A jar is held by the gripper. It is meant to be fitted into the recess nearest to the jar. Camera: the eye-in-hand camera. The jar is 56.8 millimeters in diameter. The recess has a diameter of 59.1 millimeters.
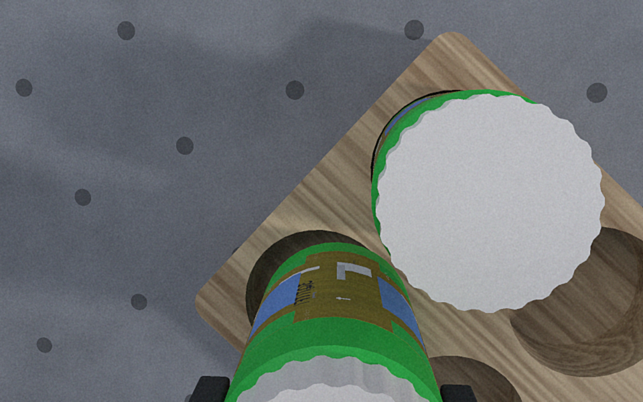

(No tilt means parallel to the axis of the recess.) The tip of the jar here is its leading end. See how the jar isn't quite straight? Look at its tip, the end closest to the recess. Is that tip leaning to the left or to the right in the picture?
Left
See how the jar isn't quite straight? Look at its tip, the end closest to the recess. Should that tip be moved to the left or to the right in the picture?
Right
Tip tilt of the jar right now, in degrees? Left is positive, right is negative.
+4°
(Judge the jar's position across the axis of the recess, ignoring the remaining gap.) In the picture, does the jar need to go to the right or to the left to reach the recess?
It needs to go to the left.
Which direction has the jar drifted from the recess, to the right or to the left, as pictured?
It has drifted to the right.
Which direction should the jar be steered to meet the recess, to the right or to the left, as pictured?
It should be steered to the left.
